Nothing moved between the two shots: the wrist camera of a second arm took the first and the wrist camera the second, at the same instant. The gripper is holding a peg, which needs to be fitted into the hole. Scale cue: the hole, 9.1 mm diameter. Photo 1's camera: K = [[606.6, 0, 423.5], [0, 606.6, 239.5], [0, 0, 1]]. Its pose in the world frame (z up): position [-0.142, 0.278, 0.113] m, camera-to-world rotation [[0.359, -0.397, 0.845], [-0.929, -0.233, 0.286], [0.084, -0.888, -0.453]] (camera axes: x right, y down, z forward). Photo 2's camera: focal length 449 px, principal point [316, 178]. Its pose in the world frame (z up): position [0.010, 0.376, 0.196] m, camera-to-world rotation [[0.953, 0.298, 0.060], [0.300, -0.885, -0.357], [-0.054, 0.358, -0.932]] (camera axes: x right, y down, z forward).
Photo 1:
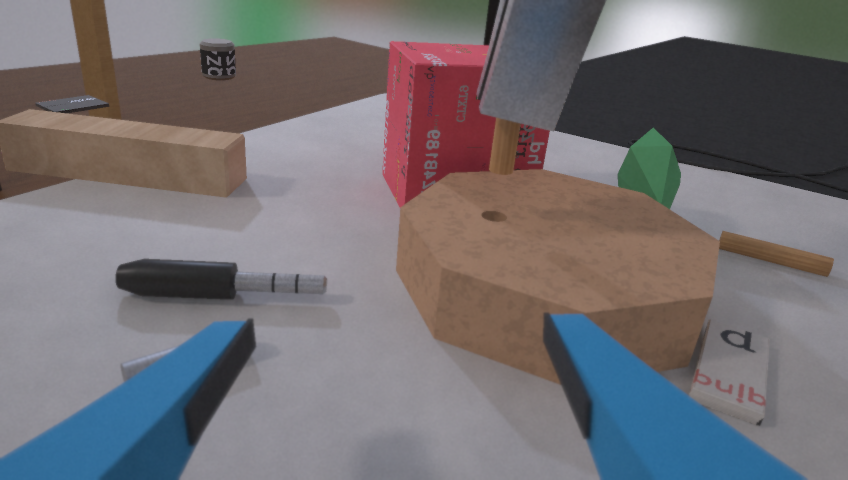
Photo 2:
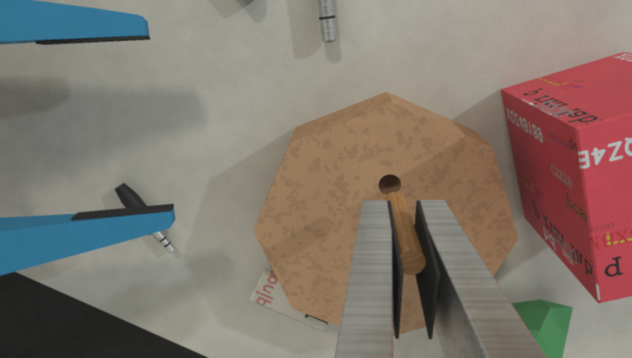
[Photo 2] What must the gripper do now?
It's lined up and straight, so guide it straight in.

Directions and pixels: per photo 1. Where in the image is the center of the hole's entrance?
[494, 216]

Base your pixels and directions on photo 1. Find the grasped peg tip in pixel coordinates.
[501, 170]

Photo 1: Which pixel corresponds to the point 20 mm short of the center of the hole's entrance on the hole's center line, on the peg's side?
[502, 162]

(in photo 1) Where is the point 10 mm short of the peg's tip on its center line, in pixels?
[505, 142]

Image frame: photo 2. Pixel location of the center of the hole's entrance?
[389, 184]

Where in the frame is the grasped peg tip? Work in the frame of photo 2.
[394, 202]

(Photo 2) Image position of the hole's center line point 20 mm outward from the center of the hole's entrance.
[395, 205]

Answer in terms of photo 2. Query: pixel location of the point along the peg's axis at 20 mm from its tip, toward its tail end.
[401, 226]

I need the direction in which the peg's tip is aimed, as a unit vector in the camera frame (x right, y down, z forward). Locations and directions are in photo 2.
[0.05, -0.36, 0.93]

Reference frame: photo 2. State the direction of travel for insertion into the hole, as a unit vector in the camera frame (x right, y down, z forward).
[0.05, -0.36, 0.93]

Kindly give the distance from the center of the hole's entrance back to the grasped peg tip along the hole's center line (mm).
17.1

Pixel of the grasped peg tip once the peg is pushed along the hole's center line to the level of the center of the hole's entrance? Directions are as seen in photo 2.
[389, 184]

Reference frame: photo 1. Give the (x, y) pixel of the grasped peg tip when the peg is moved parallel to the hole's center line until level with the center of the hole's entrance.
[494, 216]

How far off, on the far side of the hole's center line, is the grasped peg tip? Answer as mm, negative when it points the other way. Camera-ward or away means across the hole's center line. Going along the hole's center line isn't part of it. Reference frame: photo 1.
0.1
